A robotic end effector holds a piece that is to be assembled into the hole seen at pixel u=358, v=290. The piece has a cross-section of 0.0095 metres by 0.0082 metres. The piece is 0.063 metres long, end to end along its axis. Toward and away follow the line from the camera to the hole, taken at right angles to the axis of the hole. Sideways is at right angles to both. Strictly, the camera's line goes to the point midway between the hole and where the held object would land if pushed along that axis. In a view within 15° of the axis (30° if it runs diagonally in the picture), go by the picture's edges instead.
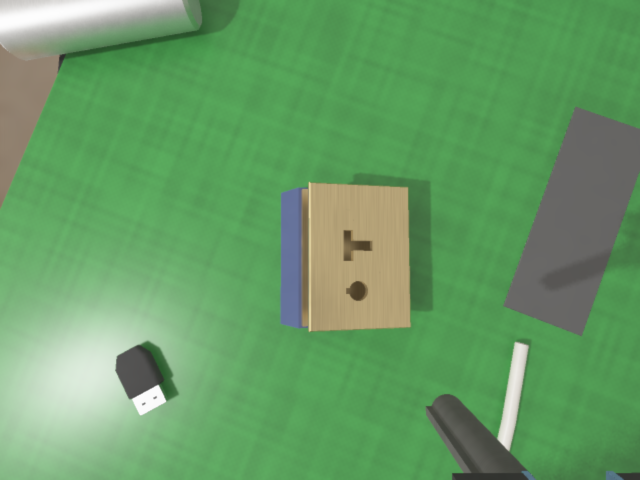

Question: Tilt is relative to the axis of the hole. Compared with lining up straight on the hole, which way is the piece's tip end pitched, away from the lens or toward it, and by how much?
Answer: Away from the lens, 13°
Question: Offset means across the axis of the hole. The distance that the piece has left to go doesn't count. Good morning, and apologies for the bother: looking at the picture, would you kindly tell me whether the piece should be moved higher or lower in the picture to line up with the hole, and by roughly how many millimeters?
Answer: Higher, by 23.6 mm
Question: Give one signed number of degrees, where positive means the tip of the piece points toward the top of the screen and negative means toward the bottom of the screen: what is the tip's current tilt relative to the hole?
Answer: 6
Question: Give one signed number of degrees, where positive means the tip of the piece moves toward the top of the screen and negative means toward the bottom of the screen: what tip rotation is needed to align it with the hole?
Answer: -6
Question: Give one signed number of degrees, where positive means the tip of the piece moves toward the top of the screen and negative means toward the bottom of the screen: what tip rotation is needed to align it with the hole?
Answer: -6
